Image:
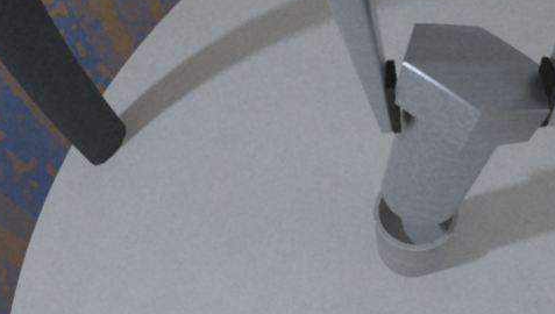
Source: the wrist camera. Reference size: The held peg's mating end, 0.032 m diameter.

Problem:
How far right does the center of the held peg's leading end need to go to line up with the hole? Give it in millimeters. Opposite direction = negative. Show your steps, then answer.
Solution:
Leading end at [419, 192], hole at [416, 210]
Gap along the axis ≈ 13.5 mm
Pushed straight in, it lands at [417, 208]
Its miss has a component of 1.7 px right
Scale that way ≈ 2.3 px/mm
Offset = 1.7 / 2.3 = 0.7 mm
So: -0.7
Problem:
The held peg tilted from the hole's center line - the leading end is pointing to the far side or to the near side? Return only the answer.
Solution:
near side
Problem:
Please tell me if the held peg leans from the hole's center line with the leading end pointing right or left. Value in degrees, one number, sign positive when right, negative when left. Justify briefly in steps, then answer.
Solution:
Leading end at [419, 192]
50 mm back along its center line: [462, 99]
If it were straight, that would be at [430, 102]
The difference has a component of 31.5 px right
At about 3.5 px/mm, that's 31.5 / 3.5 = 9.0 mm
Its back end leans asin(9.0 / 50) = 10° that way, so its leading end points left
So: -10
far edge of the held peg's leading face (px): [422, 166]
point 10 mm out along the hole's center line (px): [417, 198]
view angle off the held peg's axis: 37 deg
